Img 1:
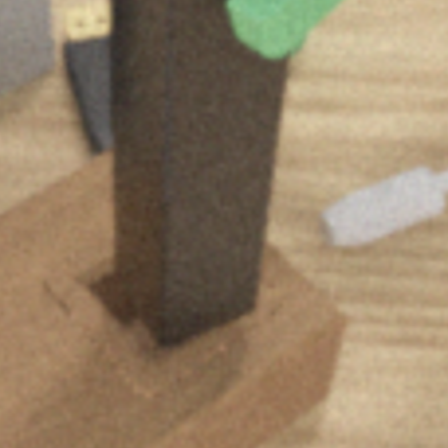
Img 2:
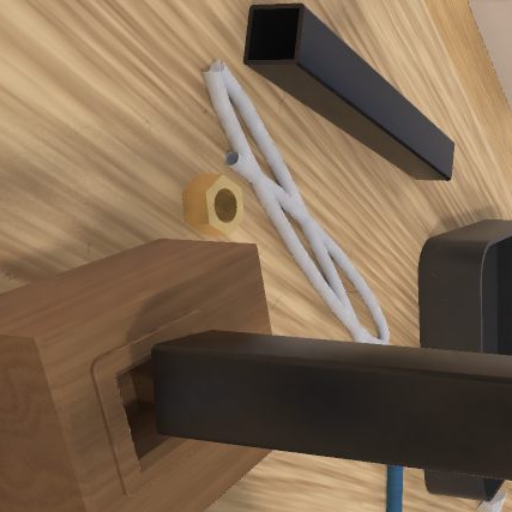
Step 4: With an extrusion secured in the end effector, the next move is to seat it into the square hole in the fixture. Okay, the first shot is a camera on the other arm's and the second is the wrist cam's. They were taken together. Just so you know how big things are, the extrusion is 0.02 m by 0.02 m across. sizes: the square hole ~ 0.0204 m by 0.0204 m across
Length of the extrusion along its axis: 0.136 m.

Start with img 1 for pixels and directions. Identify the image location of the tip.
(185, 288)

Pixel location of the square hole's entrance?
(161, 289)

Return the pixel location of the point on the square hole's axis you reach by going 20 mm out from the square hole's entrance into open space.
(163, 228)

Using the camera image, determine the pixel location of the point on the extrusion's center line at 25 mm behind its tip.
(189, 208)

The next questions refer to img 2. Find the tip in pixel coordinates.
(187, 380)

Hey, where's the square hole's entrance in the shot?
(168, 399)

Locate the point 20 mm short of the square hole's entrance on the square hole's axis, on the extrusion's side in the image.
(244, 408)

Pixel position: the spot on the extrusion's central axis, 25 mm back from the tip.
(286, 390)

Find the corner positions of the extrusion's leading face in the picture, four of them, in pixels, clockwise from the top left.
(150, 345), (215, 328), (220, 410), (156, 437)

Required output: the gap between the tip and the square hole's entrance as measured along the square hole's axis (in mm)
7

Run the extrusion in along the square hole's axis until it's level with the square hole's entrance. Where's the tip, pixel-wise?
(161, 377)

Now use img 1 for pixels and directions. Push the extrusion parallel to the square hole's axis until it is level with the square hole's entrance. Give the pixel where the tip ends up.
(184, 309)

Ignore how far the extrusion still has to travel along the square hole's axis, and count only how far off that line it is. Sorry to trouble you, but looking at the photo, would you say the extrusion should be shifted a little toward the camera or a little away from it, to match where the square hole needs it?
away

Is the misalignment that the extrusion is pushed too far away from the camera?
No

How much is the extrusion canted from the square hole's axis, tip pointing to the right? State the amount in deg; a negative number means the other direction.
0.0

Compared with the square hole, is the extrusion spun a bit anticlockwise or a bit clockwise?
clockwise

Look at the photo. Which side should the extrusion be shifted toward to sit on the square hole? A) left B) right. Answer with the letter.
A

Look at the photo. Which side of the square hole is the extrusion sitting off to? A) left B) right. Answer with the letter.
B
